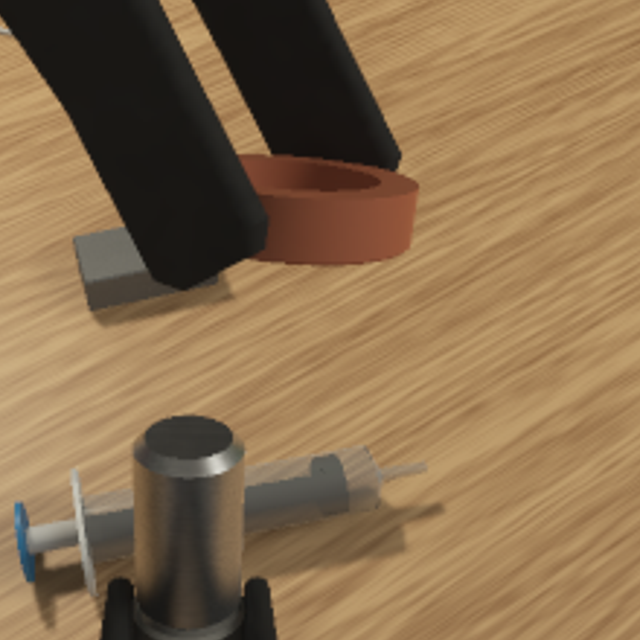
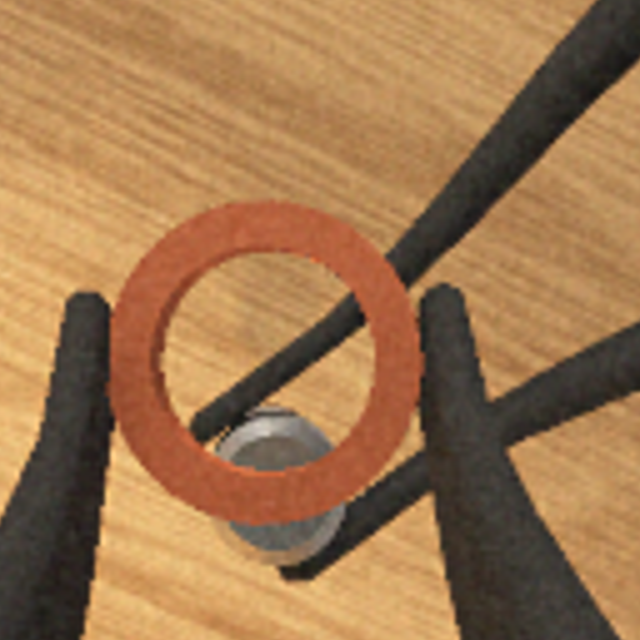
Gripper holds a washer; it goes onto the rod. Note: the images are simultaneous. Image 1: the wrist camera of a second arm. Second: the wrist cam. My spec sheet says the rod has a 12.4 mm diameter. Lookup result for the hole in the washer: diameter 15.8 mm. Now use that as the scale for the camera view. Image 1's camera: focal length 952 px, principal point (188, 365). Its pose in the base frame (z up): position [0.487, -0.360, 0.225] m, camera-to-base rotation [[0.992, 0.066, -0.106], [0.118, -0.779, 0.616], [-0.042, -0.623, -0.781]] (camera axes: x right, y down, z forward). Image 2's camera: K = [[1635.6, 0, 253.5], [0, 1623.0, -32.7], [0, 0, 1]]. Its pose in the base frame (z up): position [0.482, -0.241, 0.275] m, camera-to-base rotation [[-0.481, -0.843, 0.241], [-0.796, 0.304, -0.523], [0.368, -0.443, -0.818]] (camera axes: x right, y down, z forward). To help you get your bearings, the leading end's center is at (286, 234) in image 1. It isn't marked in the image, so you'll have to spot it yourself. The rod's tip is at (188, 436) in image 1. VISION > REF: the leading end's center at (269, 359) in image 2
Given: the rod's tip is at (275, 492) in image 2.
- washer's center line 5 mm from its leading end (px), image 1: (291, 179)
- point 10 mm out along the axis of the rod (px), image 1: (188, 352)
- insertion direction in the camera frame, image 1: [0.00, 0.90, 0.44]
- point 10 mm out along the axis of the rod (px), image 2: (276, 499)
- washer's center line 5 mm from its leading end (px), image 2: (262, 358)
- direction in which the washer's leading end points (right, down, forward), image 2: [0.11, 0.25, 0.96]
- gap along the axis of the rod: 24.7 mm
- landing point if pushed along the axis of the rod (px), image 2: (269, 366)
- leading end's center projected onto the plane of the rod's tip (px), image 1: (275, 464)

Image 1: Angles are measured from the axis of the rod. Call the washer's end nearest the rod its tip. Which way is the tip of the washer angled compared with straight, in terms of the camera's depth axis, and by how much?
Toward the camera, 5°

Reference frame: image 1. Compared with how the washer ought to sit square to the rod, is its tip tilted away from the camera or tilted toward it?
Toward it

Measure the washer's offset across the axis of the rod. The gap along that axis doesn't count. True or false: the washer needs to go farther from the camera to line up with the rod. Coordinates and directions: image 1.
True

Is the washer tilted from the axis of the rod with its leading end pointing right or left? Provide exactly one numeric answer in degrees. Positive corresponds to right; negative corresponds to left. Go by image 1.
-3

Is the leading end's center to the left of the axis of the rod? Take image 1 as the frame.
no

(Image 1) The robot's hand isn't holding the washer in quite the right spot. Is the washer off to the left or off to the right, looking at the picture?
It's off to the right.

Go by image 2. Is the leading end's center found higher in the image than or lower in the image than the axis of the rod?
higher

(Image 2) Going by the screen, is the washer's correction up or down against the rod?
The correction is down on the screen.
